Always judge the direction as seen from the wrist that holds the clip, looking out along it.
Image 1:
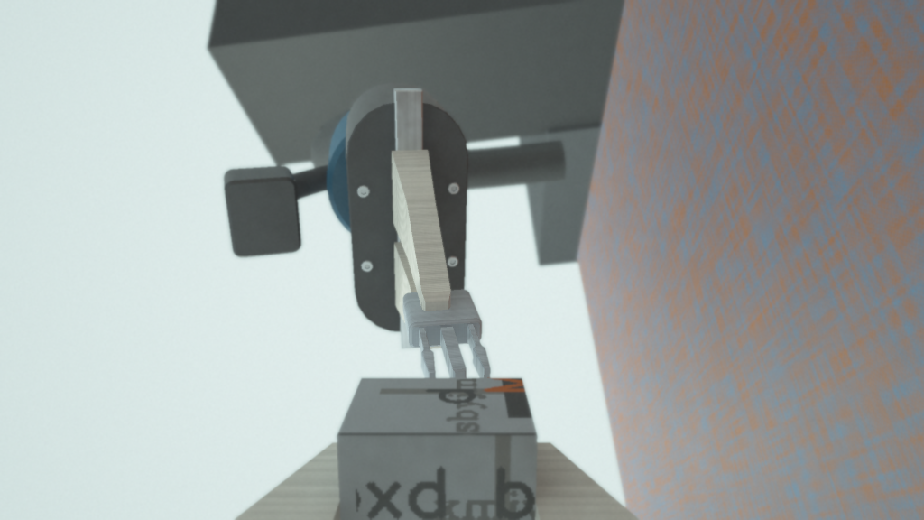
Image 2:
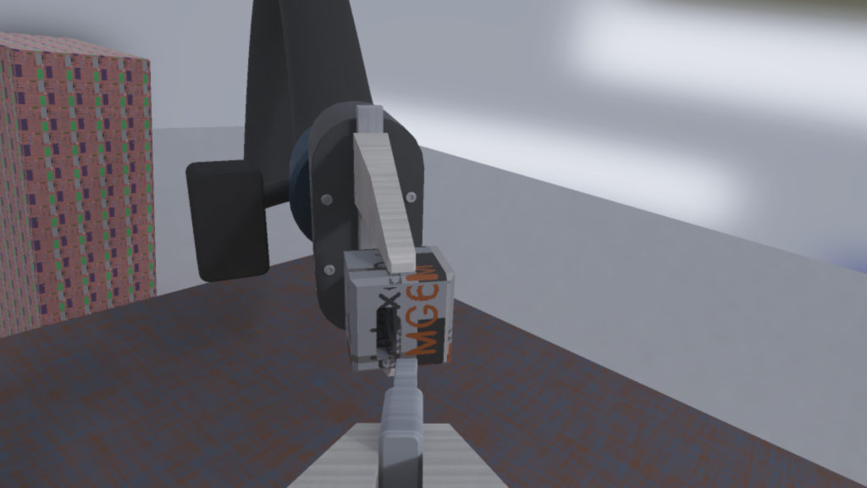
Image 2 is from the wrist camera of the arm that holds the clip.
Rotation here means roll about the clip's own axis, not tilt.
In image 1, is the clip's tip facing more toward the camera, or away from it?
Toward
